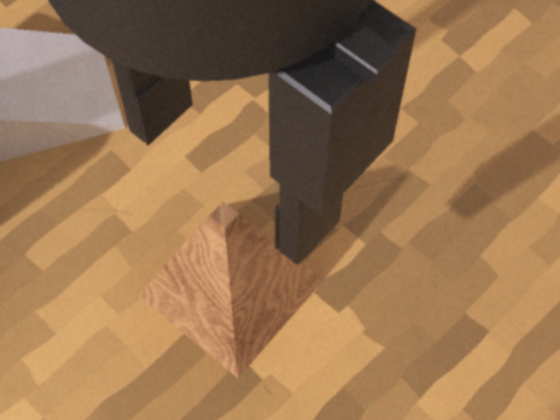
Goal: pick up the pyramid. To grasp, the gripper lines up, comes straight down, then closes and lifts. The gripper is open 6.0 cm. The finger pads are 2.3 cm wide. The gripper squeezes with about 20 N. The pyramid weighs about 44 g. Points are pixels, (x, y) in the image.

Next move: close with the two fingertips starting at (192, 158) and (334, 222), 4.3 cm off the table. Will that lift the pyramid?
No
